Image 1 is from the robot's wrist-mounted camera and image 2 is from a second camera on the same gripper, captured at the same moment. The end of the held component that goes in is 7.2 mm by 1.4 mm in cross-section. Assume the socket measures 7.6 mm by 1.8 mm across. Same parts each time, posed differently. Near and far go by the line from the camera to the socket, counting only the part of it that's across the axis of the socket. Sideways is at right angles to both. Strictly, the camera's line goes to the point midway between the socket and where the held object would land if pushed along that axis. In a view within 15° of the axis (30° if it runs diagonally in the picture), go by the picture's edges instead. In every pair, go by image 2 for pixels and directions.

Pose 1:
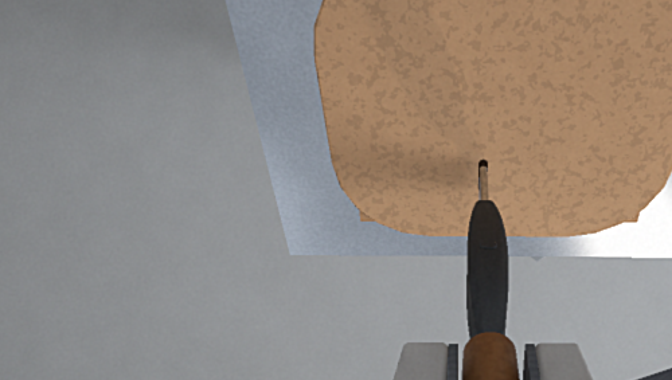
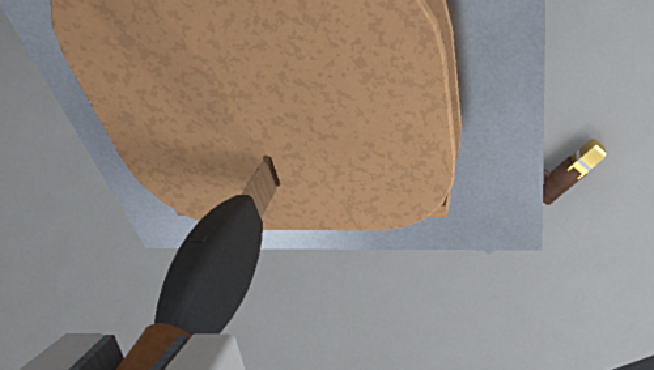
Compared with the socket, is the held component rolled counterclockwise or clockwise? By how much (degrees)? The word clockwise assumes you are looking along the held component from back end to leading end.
0°
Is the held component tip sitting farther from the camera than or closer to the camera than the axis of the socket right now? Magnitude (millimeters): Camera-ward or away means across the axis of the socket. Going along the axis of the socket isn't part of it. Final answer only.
0.0 mm

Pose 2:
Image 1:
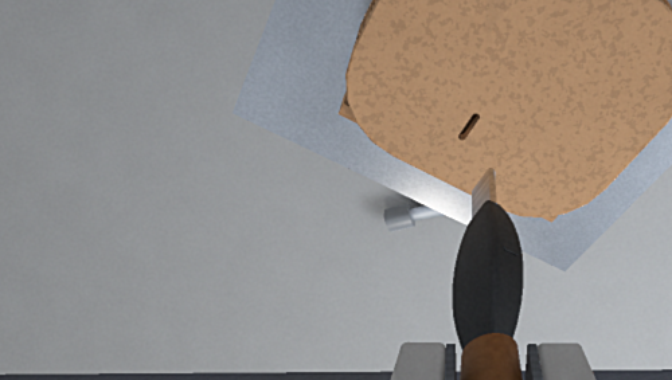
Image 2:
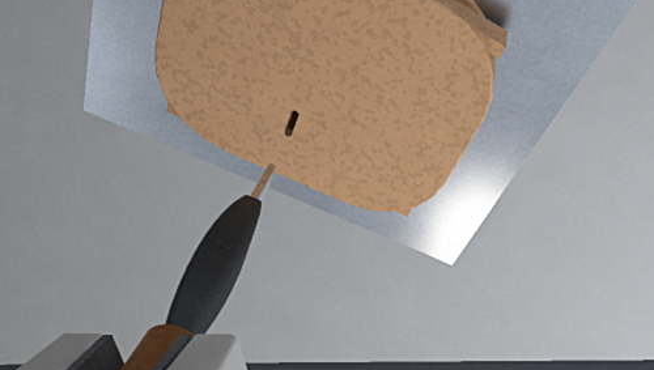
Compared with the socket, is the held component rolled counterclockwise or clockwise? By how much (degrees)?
Counterclockwise, 1°
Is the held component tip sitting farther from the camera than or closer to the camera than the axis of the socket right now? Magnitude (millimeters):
Closer, 2.6 mm

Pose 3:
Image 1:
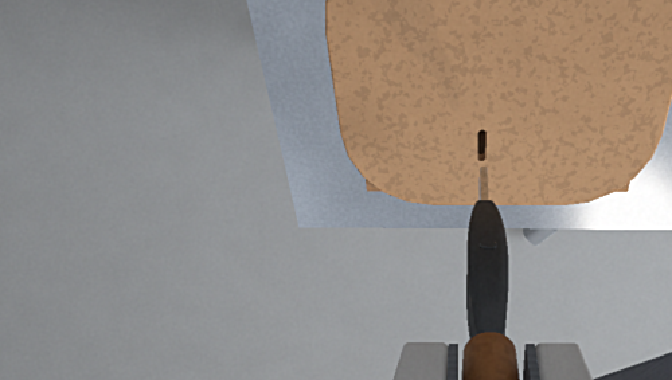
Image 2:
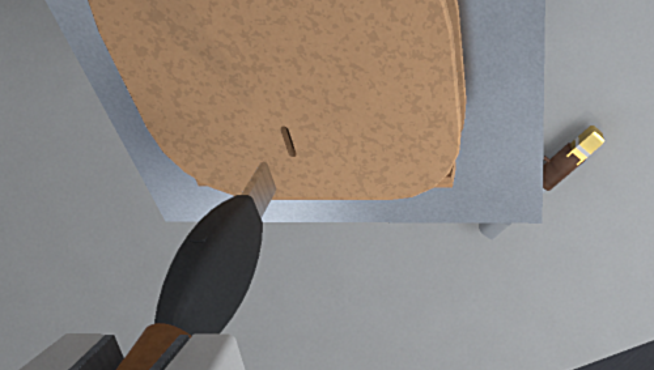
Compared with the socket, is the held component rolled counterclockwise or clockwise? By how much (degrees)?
0°
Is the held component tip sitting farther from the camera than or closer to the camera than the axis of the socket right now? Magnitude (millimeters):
Farther, 0.1 mm

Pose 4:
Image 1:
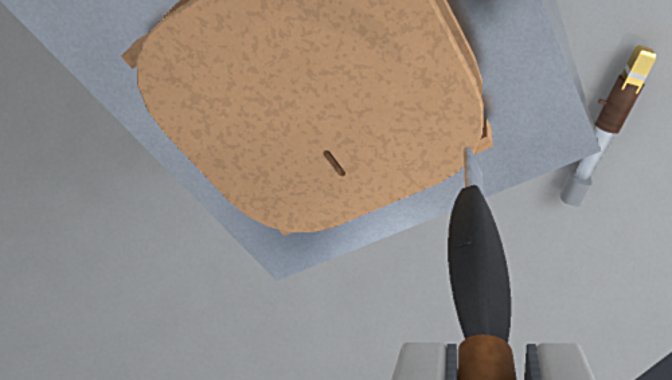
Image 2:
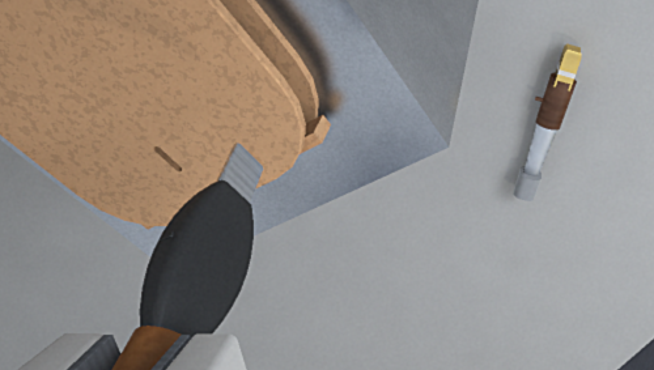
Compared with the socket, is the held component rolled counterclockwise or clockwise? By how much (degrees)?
Clockwise, 4°
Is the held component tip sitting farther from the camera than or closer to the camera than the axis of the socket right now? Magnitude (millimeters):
Closer, 32.2 mm

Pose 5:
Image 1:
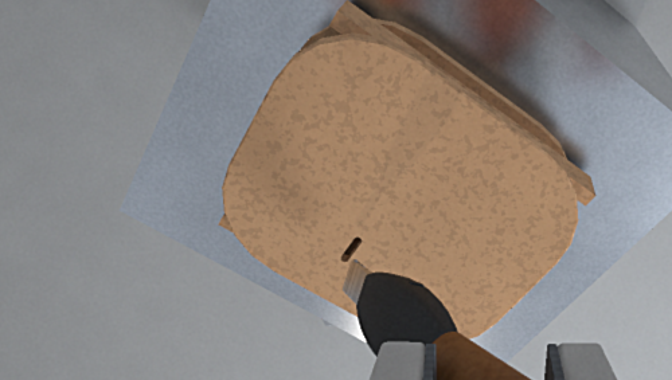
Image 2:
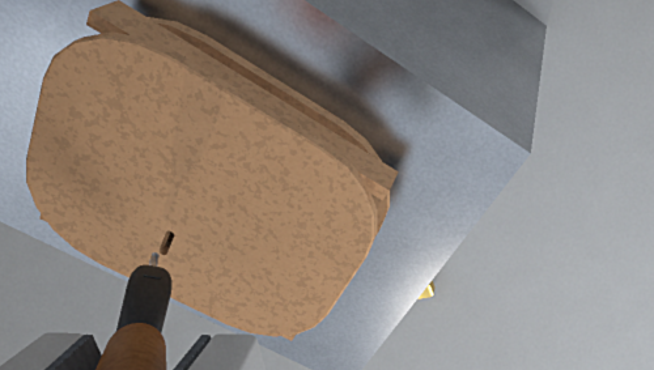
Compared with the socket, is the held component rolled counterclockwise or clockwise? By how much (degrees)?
Counterclockwise, 10°
